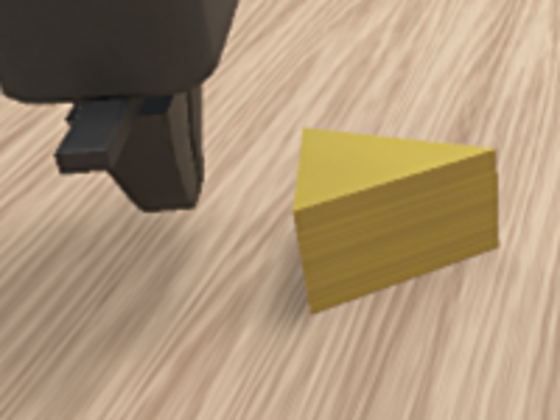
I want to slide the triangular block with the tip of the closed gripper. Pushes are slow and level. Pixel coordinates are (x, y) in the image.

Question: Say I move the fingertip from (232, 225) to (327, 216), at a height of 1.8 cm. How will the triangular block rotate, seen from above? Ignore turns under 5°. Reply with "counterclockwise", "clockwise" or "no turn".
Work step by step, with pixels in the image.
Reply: In the image, it goes mostly right.
The center of mass is at (371, 211).
The push's line passes through the center of mass.
Pushing right, through the center of mass, slides it with almost no turn.
Answer: no turn
